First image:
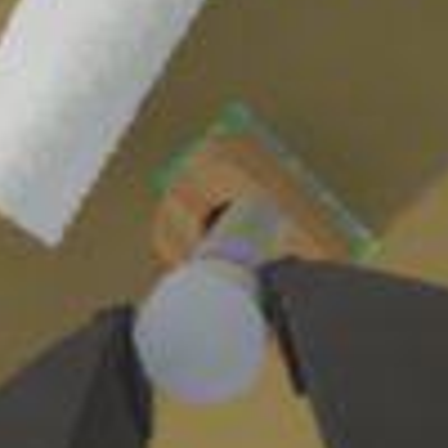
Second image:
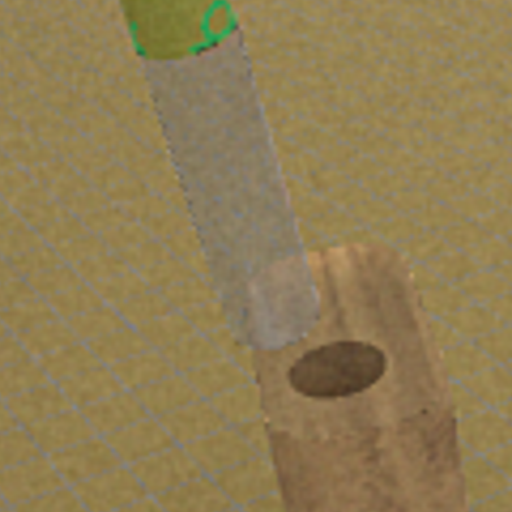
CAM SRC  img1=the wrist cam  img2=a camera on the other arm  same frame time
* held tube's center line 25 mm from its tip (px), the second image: (241, 209)
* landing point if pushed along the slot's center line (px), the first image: (256, 213)
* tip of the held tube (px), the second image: (276, 322)
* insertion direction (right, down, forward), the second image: [0.17, 0.87, 0.47]
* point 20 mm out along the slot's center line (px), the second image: (318, 275)
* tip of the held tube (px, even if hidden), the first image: (254, 224)

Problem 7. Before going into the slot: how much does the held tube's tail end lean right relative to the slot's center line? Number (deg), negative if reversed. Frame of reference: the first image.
-3

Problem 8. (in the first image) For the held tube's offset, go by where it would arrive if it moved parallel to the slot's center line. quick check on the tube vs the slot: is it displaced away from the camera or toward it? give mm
toward the camera, 7 mm

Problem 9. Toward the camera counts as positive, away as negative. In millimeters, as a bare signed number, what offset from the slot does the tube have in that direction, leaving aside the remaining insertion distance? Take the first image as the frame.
7
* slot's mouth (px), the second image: (337, 369)

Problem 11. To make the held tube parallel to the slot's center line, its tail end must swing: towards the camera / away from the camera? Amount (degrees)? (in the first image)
6° away

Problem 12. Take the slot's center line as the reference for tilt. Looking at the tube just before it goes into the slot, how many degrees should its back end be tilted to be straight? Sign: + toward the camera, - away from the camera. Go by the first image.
-6°
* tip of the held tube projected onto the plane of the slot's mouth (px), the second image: (289, 378)
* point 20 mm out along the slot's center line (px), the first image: (227, 254)
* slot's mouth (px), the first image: (232, 233)
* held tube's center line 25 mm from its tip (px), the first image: (247, 239)
